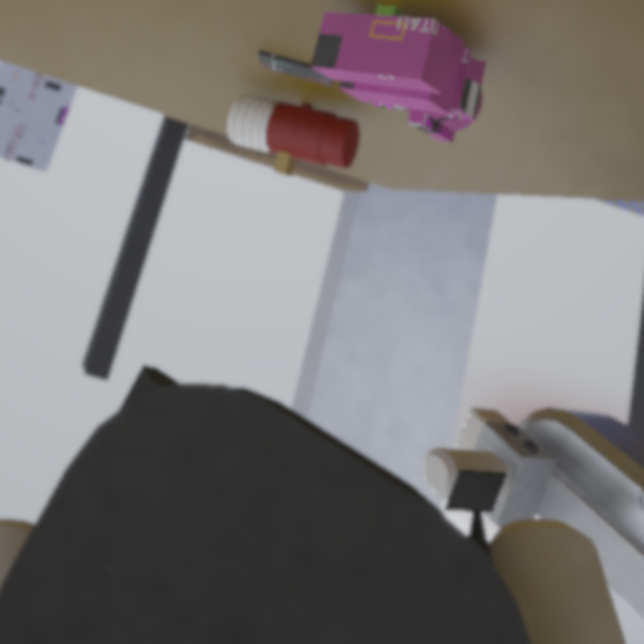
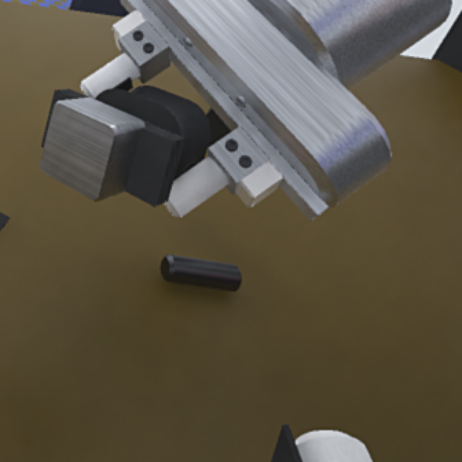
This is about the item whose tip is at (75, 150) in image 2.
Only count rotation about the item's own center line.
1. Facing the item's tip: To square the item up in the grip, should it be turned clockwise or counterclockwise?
clockwise
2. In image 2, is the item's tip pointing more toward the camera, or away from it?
toward
